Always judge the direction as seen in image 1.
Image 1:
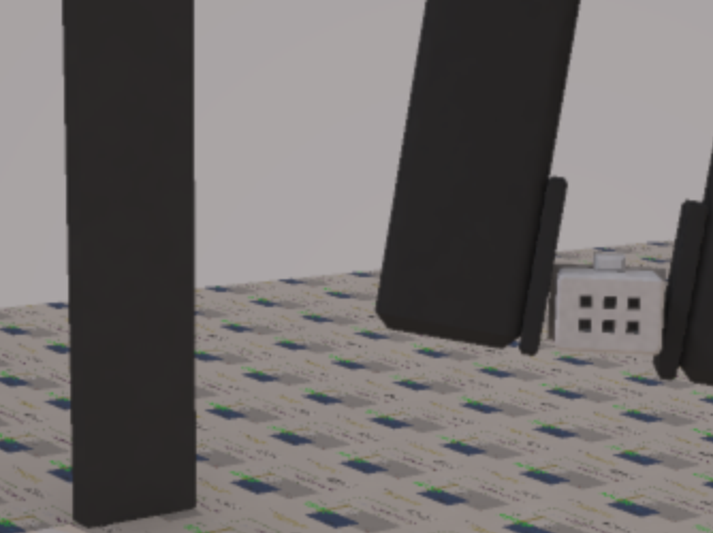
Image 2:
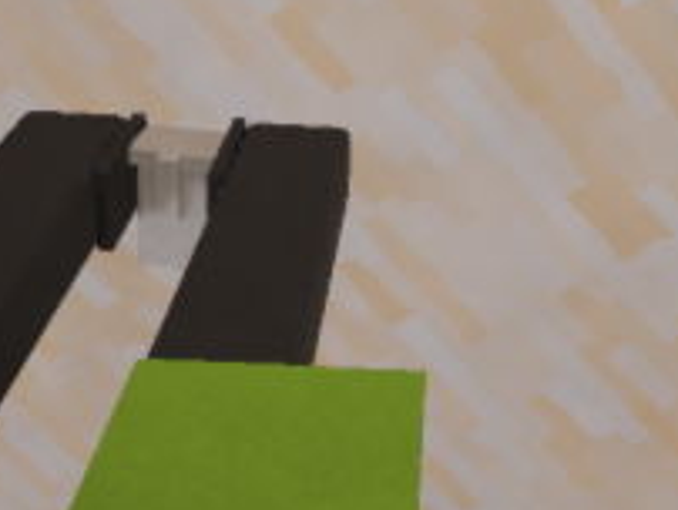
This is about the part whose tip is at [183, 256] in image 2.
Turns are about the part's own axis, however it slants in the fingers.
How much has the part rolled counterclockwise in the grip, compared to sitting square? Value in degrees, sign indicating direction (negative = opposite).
8
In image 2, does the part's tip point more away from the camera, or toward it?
Away
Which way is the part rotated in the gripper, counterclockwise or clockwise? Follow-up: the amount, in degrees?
Counterclockwise, 8°
